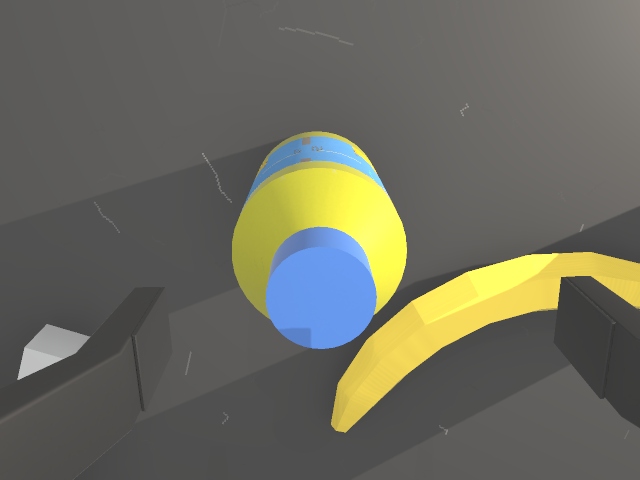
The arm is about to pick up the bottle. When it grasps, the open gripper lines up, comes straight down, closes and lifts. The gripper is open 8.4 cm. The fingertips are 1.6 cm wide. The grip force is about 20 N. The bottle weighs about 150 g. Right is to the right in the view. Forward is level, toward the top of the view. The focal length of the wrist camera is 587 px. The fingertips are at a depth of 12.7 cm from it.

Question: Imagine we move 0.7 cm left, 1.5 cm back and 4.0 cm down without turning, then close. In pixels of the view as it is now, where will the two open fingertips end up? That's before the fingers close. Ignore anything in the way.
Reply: (182, 306) and (471, 299)

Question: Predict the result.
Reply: It's held firmly, and lifts cleanly.

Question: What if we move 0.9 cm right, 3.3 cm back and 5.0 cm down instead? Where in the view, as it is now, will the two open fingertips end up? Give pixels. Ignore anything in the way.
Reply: (243, 345) and (509, 338)

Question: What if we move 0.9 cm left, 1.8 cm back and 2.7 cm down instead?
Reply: (165, 336) and (477, 328)

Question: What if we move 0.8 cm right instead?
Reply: (206, 320) and (593, 310)

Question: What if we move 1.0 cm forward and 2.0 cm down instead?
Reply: (184, 246) and (529, 237)

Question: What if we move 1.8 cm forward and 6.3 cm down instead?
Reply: (211, 177) and (482, 171)

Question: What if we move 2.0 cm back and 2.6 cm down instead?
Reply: (197, 346) and (508, 338)

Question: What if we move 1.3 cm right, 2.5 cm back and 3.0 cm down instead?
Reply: (248, 353) and (549, 345)
